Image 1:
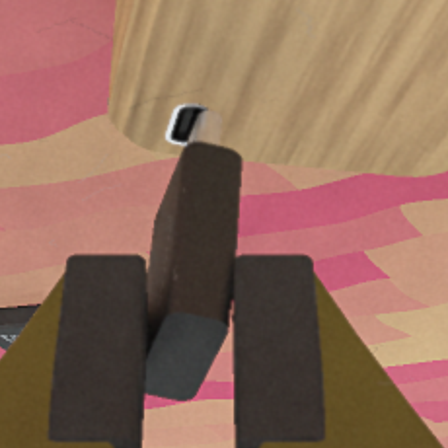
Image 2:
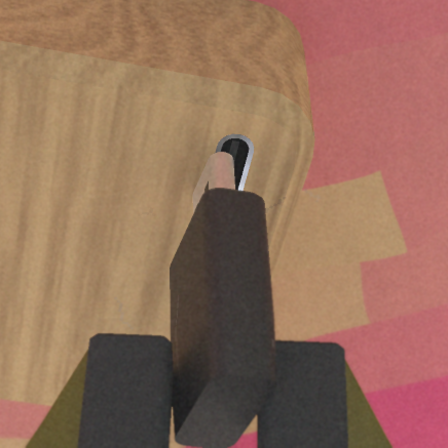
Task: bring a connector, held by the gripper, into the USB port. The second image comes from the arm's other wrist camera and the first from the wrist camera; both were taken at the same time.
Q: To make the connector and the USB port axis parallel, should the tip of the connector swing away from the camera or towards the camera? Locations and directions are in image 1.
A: towards
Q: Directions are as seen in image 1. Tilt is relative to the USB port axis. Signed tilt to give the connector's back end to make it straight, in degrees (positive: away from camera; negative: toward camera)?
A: +14°
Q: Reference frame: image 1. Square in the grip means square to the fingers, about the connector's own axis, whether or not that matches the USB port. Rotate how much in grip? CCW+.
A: +15°
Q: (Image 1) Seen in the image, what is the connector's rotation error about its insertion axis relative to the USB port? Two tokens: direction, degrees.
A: clockwise 5
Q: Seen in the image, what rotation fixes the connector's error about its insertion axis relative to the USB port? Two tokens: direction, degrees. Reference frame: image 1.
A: anticlockwise 5
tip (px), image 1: (202, 134)
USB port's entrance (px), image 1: (187, 124)
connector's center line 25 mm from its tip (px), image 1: (181, 347)
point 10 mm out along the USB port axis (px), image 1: (184, 213)
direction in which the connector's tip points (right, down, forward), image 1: [0.07, -0.62, 0.78]
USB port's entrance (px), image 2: (229, 171)
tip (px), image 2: (212, 175)
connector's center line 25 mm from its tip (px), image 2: (222, 402)
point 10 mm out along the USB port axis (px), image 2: (229, 235)
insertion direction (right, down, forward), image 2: [0.01, -0.60, 0.80]
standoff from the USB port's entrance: 1.0 mm
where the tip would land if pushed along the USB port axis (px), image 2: (212, 169)
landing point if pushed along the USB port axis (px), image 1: (203, 125)
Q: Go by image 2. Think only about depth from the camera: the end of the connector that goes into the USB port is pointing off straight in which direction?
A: Toward the camera
